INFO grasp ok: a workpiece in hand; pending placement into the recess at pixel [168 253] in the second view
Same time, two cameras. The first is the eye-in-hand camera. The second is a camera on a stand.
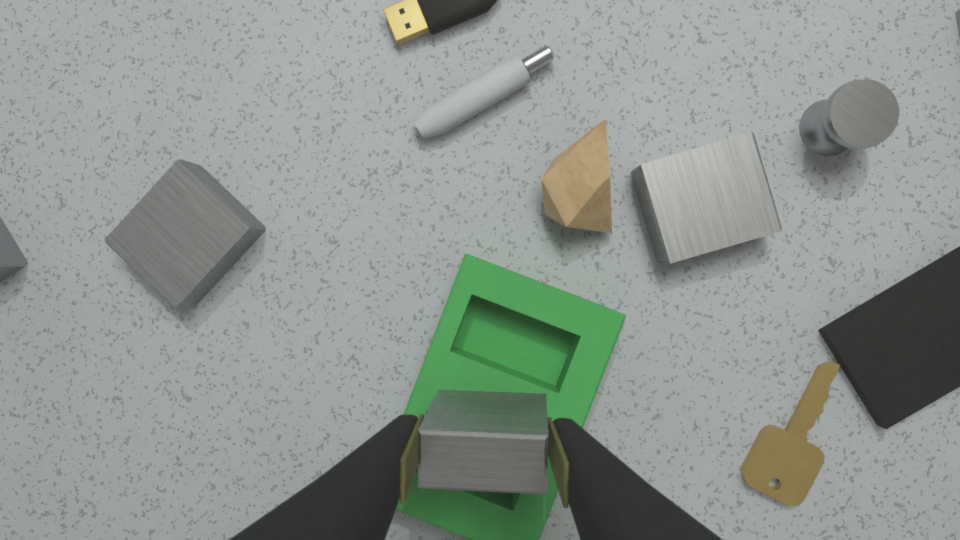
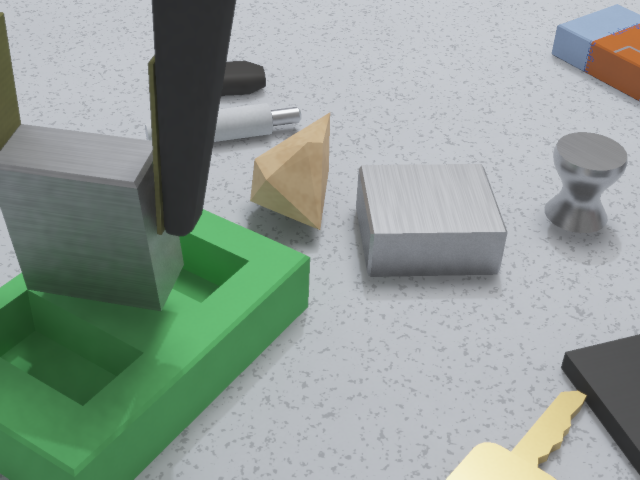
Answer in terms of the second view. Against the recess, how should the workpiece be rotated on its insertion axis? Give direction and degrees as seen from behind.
Clockwise 20°
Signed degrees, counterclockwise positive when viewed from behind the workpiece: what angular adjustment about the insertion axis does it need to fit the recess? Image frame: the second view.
-20
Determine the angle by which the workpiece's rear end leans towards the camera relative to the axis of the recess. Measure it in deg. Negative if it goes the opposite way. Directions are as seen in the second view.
4
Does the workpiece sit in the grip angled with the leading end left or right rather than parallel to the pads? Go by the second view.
right
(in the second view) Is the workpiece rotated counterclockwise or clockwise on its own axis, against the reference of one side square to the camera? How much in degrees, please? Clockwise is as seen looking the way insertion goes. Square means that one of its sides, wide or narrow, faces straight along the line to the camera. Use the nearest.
clockwise, 32°
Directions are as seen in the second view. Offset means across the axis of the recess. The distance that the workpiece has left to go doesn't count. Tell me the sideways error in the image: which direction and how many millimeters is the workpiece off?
Left, 15.3 mm
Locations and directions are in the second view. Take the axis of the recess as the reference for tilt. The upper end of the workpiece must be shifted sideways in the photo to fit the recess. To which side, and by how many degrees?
Right, 4°
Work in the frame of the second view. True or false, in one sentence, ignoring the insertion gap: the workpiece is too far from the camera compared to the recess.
False, it is not too far from the camera.
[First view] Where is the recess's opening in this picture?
(515, 343)
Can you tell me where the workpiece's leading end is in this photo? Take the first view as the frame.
(491, 415)
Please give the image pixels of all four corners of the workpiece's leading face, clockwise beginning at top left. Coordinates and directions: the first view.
(441, 391), (543, 395), (542, 438), (441, 434)
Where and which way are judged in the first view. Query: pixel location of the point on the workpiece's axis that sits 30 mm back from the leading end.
(484, 451)
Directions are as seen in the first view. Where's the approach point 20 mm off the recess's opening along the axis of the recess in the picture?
(516, 352)
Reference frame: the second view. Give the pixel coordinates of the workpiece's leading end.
(107, 279)
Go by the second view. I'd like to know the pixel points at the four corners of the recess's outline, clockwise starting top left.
(87, 246), (138, 209), (249, 260), (201, 303)
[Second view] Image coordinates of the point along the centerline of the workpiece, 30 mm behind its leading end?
(82, 181)
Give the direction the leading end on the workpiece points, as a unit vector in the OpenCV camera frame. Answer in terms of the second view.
[0.02, 0.73, 0.68]
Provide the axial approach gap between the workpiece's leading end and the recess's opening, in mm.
7.3 mm
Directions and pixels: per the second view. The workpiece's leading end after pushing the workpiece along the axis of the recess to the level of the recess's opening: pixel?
(110, 302)
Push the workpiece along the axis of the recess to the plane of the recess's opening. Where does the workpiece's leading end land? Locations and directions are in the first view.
(492, 409)
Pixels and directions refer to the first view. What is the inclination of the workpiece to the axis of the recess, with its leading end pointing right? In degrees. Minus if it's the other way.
3
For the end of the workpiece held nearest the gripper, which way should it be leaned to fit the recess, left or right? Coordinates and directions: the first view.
right
